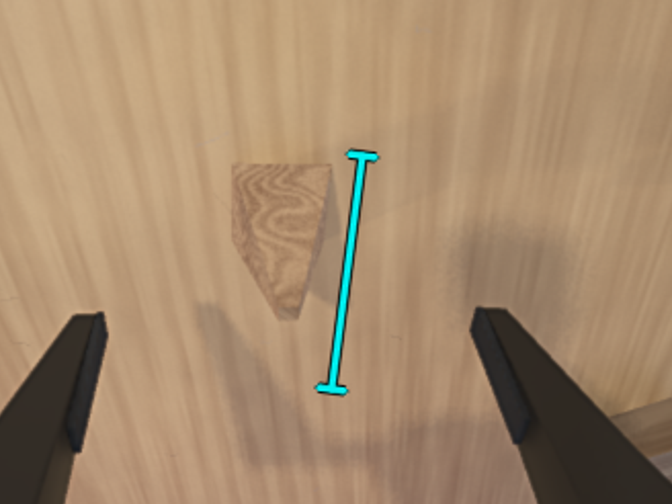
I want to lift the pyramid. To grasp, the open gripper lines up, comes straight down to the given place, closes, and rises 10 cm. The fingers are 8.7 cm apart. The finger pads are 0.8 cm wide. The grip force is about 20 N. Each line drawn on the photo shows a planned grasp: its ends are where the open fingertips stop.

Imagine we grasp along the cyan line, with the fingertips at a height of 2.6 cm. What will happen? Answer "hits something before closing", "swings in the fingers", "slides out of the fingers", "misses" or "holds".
misses
